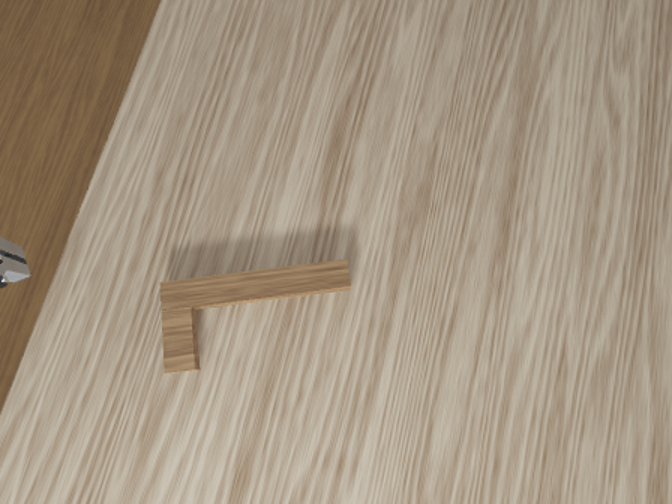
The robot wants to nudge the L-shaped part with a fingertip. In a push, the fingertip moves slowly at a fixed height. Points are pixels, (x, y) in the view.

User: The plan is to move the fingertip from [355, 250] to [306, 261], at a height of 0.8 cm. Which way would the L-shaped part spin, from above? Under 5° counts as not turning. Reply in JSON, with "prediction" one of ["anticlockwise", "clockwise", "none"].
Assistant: {"prediction": "none"}
